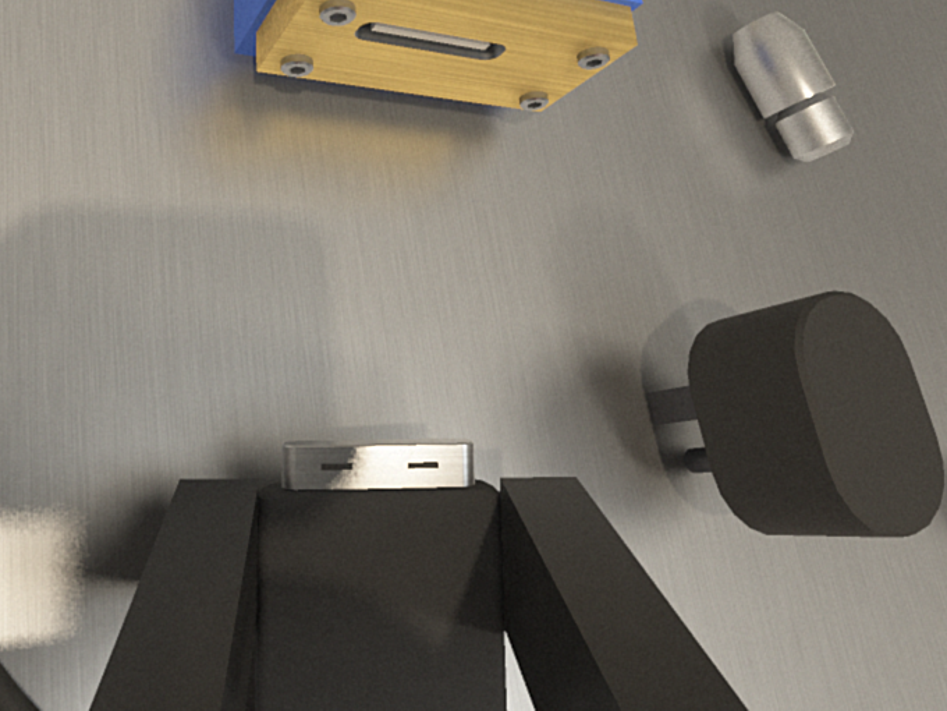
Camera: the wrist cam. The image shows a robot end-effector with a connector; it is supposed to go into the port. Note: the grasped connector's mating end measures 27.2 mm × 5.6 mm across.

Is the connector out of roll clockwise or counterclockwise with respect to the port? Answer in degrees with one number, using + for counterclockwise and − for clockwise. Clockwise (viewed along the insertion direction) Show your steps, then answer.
Across its leading end, its midline runs from [282, 443] to [472, 440]
Matched to the port, that would run from [287, 448] to [460, 436]
So it's rolled about 21° counterclockwise
Final answer: 21
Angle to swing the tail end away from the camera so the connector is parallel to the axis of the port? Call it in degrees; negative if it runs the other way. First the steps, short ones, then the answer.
If it were straight, the connector would be seen about 87° from end-on
It's seen about 97° from end-on
Its tail end leans 97 - 87 = 10° away from the camera, so its leading end points toward the camera
Final answer: -10
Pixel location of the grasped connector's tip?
[378, 441]
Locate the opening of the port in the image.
[432, 42]
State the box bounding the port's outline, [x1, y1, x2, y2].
[354, 22, 506, 60]
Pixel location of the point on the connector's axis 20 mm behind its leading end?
[379, 591]
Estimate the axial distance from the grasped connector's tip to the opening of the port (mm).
63.6
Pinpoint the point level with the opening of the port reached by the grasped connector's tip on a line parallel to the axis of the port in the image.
[353, 46]
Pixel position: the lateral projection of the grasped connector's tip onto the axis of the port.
[471, 435]
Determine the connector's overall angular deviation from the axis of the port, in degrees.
11
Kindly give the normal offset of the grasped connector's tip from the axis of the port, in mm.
13.4
